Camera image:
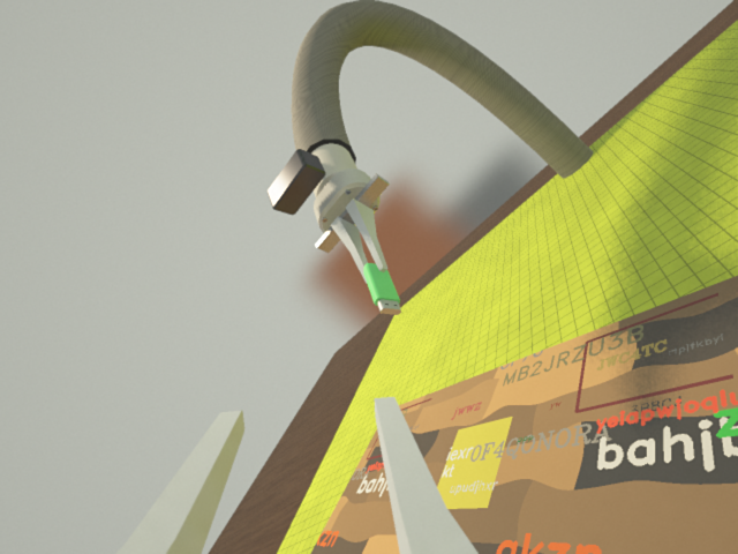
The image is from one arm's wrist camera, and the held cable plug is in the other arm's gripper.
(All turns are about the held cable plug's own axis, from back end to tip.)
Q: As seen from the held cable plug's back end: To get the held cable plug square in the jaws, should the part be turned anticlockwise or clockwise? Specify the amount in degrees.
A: 18° anticlockwise
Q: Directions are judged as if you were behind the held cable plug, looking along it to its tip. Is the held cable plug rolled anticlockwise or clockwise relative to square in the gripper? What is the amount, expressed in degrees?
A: 18° clockwise
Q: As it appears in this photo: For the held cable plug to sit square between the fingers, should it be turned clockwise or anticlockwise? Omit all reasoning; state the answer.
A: clockwise
